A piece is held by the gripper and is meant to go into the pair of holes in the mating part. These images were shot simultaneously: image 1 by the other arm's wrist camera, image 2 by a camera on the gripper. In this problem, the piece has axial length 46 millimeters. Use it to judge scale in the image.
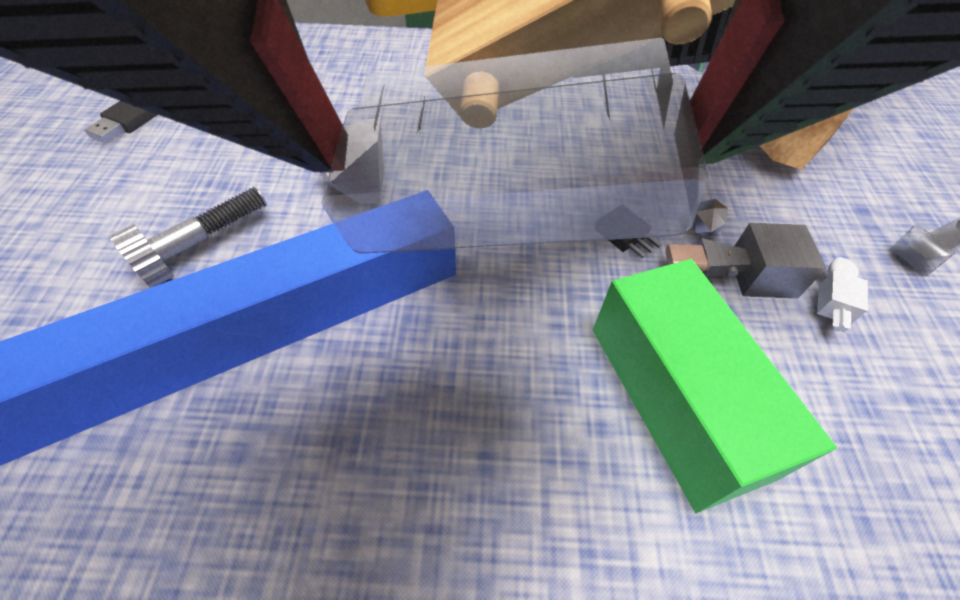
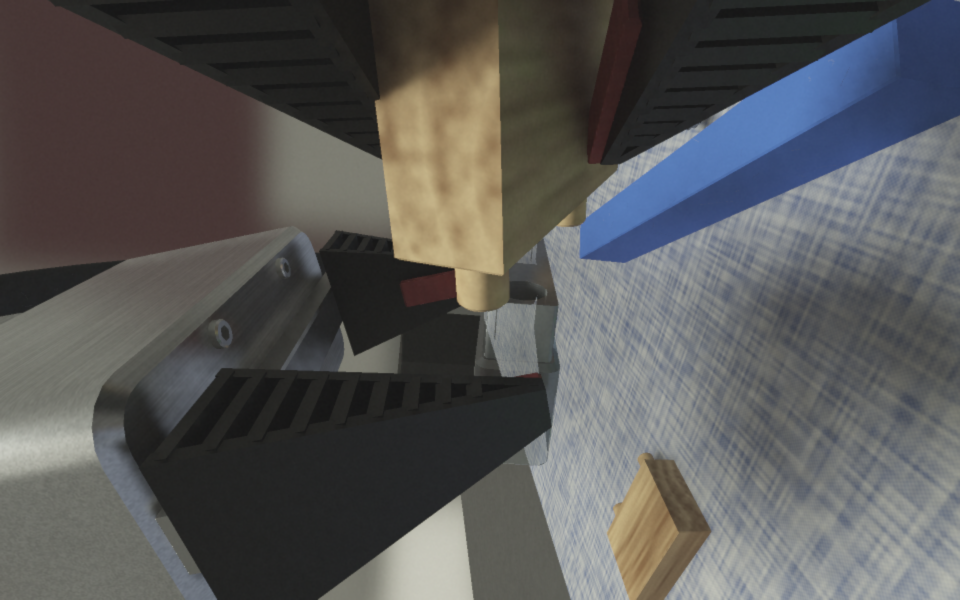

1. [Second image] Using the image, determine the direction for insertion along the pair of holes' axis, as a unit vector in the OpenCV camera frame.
[-0.05, 0.91, 0.41]
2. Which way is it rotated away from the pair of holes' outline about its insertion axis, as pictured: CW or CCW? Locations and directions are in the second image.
CW
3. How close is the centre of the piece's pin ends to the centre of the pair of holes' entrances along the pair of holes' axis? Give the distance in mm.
2.9 mm
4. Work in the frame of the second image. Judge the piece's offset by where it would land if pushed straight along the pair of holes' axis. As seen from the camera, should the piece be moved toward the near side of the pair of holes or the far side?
far
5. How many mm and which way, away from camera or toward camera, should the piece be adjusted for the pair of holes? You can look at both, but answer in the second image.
10.3 mm away from the camera.
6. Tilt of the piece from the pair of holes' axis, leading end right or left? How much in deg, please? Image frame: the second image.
5° right
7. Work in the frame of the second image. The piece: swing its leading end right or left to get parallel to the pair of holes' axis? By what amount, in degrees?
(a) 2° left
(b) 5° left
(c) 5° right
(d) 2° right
b
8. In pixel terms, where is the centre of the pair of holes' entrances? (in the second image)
(519, 251)
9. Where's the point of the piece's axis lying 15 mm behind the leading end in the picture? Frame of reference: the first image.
(570, 21)
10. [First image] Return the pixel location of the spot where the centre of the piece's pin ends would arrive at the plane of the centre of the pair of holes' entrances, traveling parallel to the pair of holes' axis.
(570, 87)
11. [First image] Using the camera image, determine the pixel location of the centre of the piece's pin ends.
(569, 76)
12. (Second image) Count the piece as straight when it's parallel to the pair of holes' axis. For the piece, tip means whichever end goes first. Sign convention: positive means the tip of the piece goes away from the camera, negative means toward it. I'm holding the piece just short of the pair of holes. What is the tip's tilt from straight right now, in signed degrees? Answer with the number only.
3
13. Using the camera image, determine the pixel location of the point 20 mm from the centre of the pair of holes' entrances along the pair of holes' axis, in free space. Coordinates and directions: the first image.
(512, 19)
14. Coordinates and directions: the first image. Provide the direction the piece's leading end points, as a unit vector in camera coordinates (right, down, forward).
[-0.08, 0.91, -0.42]
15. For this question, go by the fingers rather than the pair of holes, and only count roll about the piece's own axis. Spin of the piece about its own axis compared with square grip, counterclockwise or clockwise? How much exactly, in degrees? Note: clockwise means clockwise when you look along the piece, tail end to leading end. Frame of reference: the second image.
23° clockwise
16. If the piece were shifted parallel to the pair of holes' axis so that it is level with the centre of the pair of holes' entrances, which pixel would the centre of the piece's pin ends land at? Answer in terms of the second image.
(531, 270)
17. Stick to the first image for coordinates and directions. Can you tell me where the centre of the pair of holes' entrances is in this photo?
(510, 84)
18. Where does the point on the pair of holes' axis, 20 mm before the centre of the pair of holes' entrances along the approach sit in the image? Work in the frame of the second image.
(528, 147)
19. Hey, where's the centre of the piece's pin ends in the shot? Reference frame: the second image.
(532, 254)
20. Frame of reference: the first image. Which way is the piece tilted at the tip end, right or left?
Left
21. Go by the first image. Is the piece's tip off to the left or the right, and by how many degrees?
The left, 2°
